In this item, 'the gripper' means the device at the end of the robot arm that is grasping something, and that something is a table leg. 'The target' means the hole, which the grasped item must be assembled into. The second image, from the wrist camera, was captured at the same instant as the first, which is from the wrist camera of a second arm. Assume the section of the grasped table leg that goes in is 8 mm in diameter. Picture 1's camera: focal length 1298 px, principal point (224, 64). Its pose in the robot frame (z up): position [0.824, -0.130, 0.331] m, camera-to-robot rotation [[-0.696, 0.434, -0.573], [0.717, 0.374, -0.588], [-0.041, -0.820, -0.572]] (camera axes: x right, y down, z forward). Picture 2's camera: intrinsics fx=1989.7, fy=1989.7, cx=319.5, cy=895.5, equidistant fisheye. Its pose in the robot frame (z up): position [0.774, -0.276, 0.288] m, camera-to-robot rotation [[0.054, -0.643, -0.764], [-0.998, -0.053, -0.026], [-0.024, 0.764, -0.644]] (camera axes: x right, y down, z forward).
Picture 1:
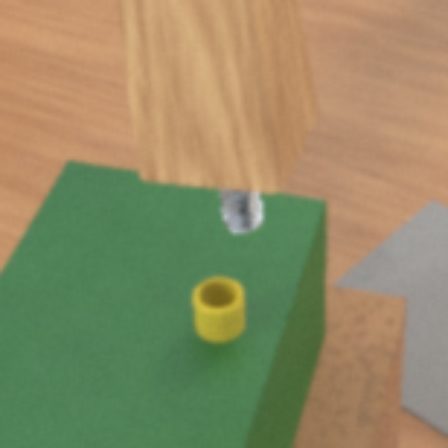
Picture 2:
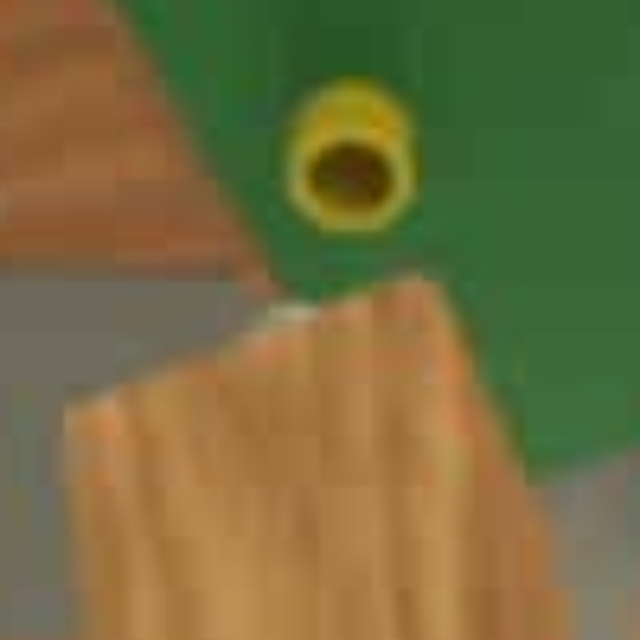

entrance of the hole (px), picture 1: (218, 294)
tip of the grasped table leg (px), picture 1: (243, 222)
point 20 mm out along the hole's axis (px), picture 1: (214, 226)
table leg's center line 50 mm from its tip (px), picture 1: (211, 16)
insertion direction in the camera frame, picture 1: [0.04, 0.82, 0.57]
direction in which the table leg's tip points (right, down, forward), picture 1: [0.13, 0.85, 0.51]
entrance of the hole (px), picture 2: (350, 180)
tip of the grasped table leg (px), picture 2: (294, 342)
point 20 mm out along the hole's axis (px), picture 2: (347, 295)
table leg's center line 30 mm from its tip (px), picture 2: (327, 566)
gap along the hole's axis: 20.6 mm
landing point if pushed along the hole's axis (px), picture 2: (301, 220)
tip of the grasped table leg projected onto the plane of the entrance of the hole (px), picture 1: (246, 292)
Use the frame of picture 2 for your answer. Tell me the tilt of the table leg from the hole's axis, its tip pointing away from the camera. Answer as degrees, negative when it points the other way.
1
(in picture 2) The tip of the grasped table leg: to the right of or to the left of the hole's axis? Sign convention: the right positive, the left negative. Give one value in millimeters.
-4.3
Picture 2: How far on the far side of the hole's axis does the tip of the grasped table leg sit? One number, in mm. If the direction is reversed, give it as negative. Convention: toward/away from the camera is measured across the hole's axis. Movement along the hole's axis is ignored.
4.5
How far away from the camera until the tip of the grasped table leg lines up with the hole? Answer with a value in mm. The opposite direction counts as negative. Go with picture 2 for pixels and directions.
-4.5
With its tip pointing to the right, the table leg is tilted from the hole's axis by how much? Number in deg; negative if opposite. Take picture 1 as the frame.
5
